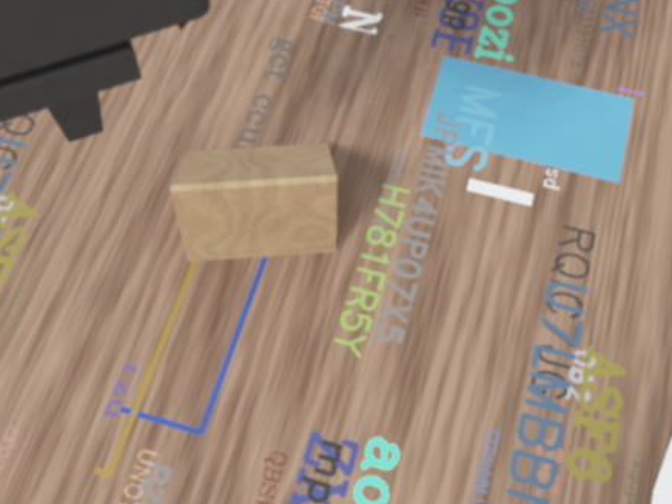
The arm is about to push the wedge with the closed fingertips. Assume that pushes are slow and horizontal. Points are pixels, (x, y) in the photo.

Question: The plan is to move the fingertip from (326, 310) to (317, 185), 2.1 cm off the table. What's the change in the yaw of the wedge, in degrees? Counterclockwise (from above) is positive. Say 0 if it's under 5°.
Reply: 34
